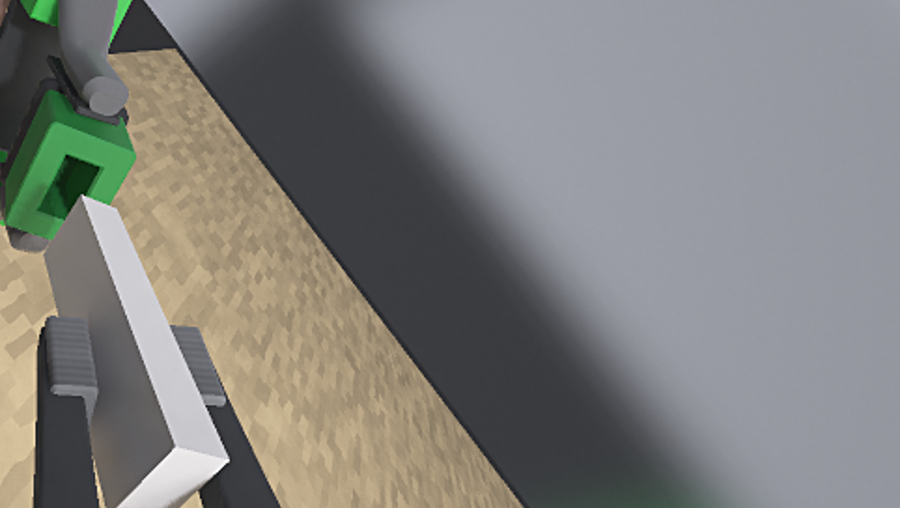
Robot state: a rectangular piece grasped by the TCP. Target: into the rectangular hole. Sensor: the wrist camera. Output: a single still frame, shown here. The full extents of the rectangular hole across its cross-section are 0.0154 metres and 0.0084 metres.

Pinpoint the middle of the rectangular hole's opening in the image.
(68, 191)

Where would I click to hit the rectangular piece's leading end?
(79, 231)

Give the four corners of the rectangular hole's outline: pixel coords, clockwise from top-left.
(66, 155), (101, 168), (71, 224), (37, 212)

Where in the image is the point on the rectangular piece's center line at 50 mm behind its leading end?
(152, 446)

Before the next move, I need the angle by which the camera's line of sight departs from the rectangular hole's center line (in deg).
30 degrees

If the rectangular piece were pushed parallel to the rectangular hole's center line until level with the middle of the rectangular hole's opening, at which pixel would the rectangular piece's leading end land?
(71, 184)

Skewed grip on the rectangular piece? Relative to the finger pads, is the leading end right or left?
Left

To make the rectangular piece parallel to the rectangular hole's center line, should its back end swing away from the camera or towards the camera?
Towards

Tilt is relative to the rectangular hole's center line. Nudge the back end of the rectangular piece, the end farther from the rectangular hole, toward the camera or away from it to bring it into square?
Toward the camera

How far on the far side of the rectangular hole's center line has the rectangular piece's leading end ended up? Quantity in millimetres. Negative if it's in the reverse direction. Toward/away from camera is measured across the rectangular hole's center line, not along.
-1.5

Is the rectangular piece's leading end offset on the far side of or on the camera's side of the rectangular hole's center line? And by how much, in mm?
Camera's side, 1.5 mm

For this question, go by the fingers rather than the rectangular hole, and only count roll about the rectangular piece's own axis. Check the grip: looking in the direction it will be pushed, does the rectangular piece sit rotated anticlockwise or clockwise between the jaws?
It sits rotated clockwise between the jaws.

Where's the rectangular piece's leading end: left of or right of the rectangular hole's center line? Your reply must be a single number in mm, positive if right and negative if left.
0.9

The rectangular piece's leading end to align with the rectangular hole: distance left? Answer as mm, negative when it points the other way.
0.9

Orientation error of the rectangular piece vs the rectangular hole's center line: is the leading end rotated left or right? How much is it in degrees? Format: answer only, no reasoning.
Left, 6 degrees

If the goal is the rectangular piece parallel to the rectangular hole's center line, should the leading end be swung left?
No

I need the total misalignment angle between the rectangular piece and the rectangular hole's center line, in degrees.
6 degrees
